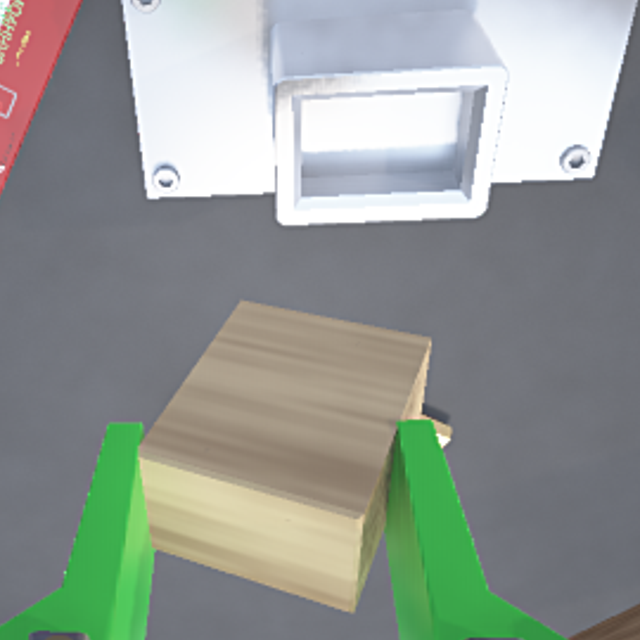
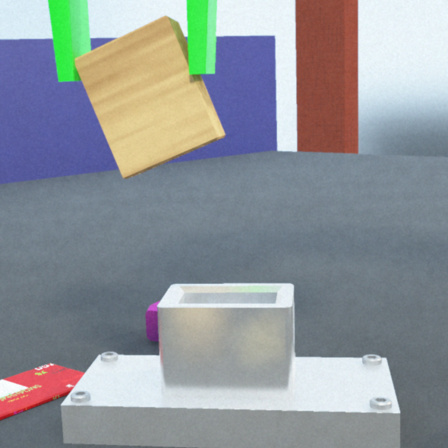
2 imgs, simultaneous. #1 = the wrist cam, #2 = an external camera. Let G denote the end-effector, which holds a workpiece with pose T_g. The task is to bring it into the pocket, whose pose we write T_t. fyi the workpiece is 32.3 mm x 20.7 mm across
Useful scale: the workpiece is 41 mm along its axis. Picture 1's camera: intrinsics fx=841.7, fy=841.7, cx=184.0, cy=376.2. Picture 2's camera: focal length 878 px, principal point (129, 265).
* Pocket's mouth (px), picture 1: (384, 151)
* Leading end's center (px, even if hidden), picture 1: (331, 365)
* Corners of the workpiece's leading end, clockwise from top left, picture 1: (246, 302), (428, 338), (415, 427), (248, 388)
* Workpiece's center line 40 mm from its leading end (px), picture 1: (245, 532)
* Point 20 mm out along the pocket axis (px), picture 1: (397, 200)
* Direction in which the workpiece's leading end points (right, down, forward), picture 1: [0.42, -0.59, 0.69]
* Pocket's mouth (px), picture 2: (227, 294)
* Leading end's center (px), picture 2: (176, 157)
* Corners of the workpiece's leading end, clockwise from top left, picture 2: (126, 179), (216, 139), (224, 137), (139, 174)
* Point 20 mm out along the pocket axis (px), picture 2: (225, 237)
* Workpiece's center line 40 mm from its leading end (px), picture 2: (127, 41)
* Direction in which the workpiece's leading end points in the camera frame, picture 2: [0.39, 0.92, 0.08]
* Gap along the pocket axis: 48.8 mm
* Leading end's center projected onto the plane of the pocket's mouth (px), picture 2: (182, 305)
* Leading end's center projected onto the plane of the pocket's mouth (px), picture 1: (315, 219)
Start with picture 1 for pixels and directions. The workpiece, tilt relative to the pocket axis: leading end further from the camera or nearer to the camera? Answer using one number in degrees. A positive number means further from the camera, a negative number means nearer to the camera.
6
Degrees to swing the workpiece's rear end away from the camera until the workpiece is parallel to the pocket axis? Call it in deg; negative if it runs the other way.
6
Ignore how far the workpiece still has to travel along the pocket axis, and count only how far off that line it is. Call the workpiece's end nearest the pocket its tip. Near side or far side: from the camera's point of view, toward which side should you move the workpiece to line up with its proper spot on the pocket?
Near side
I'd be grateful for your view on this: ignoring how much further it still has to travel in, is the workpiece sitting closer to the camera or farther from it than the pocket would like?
farther
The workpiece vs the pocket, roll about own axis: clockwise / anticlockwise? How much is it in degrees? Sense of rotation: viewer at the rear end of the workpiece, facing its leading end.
Clockwise, 1°
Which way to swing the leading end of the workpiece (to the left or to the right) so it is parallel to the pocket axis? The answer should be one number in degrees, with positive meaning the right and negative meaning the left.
-20
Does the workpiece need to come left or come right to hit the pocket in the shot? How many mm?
Right, 16.2 mm
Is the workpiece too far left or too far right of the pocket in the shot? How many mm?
Left, 16.2 mm
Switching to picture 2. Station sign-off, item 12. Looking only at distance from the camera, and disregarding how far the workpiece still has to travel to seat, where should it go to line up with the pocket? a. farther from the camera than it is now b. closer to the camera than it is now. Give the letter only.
a
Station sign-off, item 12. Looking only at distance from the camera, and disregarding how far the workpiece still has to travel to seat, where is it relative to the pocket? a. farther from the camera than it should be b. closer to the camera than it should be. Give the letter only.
b
